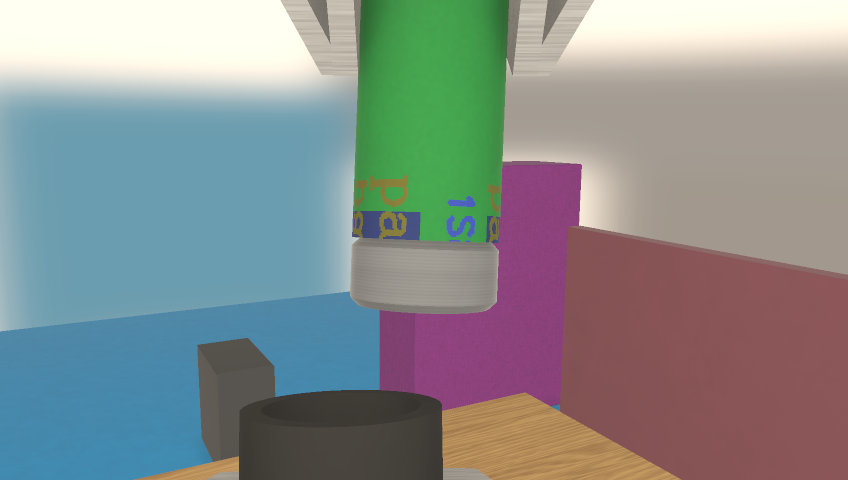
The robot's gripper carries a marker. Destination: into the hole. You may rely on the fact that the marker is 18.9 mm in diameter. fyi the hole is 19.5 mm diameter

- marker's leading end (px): [423, 305]
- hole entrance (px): [342, 405]
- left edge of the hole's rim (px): [262, 408]
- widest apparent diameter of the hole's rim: 159 px
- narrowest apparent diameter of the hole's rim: 29 px
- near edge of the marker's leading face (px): [427, 313]
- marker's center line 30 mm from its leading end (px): [432, 72]
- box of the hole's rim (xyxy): [261, 392, 420, 422]
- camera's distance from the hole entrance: 8.5 cm
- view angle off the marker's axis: 84°
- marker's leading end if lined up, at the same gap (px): [341, 307]
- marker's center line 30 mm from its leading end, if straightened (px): [419, 77]
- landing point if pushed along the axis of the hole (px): [424, 399]
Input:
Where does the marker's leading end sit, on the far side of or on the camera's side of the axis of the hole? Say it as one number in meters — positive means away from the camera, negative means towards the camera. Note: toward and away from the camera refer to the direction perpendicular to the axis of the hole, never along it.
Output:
+0.003
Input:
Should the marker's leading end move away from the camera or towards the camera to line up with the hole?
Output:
towards
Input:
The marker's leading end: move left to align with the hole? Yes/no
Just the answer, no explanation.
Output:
yes
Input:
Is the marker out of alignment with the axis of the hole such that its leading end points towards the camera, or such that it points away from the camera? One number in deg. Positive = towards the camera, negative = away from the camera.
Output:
-5
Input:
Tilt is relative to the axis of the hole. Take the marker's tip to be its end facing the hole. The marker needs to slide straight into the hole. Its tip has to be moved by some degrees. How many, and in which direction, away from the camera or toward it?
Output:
5 degrees, toward the camera.
